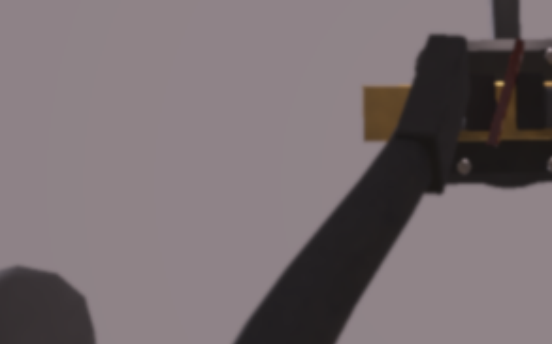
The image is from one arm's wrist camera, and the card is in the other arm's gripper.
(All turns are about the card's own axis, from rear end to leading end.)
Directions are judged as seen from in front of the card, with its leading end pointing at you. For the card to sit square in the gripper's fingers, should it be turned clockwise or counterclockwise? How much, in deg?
counterclockwise, 16.9°
